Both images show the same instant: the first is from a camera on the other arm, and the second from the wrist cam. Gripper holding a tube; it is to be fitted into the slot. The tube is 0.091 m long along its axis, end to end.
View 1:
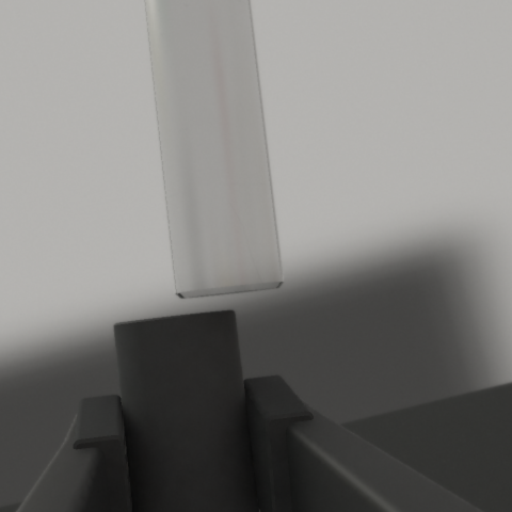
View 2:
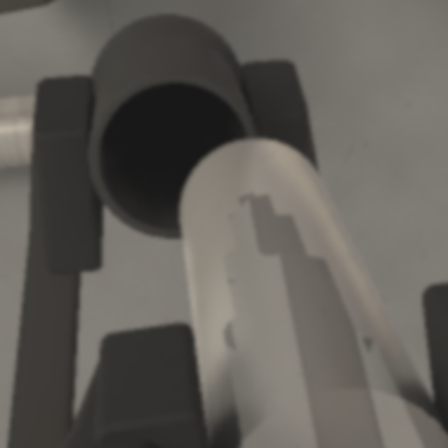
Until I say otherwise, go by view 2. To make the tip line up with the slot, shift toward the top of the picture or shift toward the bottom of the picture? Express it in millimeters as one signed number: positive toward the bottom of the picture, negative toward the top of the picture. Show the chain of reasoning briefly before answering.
Tip at (253, 209), slot at (174, 156)
Gap along the axis ≈ 2.8 mm
Pushed straight in, it lands at (252, 204)
Its miss has a component of 49.9 px toward the bottom of the picture
Scale that way ≈ 7.43 px/mm
Offset = 49.9 / 7.43 = 6.7 mm
Answer: -6.7

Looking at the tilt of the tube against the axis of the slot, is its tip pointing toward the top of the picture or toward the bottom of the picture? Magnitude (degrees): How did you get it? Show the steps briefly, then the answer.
Tip at (253, 209)
50 mm back along its center line: (291, 332)
If it were straight, that would be at (288, 322)
The difference has a component of 10.8 px toward the bottom of the picture
At about 9.64 px/mm, that's 10.8 / 9.64 = 1.1 mm
Its back end leans asin(1.1 / 50) = 1° that way, so its tip points toward the top of the picture
Answer: Up, 1 degree
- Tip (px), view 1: (229, 293)
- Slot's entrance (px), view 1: (174, 316)
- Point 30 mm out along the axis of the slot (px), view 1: (156, 156)
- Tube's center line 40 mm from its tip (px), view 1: (204, 70)
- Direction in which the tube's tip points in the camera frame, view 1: [0.11, 0.99, -0.07]
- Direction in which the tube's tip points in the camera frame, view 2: [-0.12, -0.13, 0.98]
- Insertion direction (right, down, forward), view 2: [-0.12, -0.11, 0.99]
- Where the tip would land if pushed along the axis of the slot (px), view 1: (231, 309)

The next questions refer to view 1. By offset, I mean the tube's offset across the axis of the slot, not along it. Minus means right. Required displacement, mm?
10.4 mm

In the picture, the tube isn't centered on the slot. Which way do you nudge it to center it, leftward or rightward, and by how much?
Leftward, 10.4 mm
